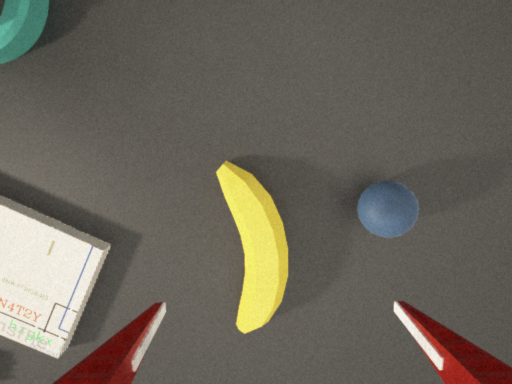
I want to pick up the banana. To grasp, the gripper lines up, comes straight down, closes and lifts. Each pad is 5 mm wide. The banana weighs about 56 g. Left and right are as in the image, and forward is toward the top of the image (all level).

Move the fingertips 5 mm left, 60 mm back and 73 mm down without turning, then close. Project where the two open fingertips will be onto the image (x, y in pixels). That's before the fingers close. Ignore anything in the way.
(191, 328) and (338, 328)

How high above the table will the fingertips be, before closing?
15 mm

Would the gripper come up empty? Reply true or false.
true
